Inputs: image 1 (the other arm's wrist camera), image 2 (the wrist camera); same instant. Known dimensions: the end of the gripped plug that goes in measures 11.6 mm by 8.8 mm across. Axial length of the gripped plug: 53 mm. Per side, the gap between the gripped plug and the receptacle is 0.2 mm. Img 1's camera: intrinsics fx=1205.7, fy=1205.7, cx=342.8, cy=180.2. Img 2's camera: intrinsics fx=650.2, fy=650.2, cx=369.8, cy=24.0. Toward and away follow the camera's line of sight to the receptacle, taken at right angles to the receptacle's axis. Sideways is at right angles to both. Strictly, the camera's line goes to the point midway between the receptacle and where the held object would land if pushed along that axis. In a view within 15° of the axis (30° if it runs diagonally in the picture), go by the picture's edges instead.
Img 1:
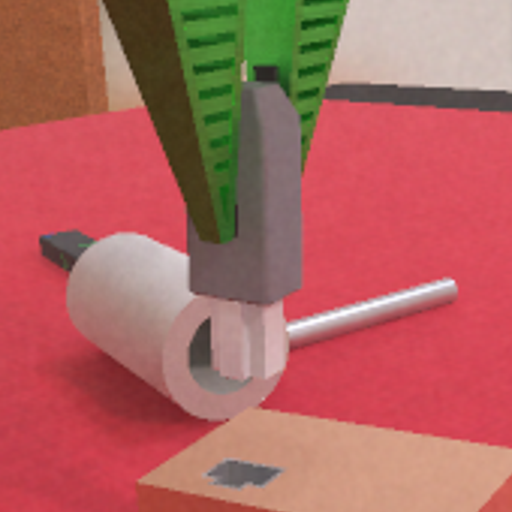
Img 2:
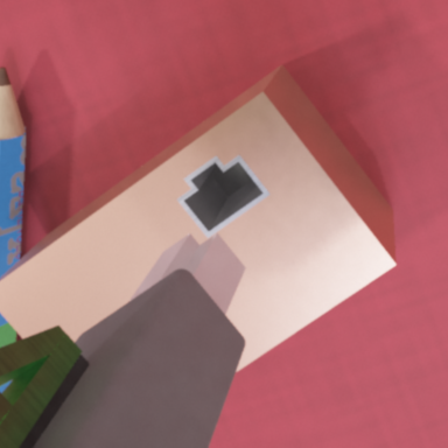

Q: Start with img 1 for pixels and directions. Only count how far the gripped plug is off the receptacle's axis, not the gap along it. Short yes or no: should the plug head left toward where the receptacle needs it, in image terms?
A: Yes
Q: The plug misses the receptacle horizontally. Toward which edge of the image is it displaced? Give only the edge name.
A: right
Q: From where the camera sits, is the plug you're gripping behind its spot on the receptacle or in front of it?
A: Behind
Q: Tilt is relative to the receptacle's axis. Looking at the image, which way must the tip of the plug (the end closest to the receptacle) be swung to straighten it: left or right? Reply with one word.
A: right
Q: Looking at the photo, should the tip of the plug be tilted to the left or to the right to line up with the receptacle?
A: To the right.
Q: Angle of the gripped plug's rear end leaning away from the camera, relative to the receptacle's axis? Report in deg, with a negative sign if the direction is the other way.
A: -1
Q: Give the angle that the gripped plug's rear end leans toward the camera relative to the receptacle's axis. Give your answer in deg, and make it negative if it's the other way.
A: 1
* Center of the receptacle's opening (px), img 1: (244, 472)
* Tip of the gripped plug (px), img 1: (248, 369)
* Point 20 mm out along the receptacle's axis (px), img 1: (235, 370)
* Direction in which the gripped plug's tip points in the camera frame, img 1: [0.01, 0.98, 0.21]
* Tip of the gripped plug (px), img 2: (201, 270)
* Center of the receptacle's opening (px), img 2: (223, 196)
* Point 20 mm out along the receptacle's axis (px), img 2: (190, 254)
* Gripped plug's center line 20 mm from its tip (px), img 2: (147, 367)
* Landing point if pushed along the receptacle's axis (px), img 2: (231, 212)
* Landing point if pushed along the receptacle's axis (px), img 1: (256, 466)
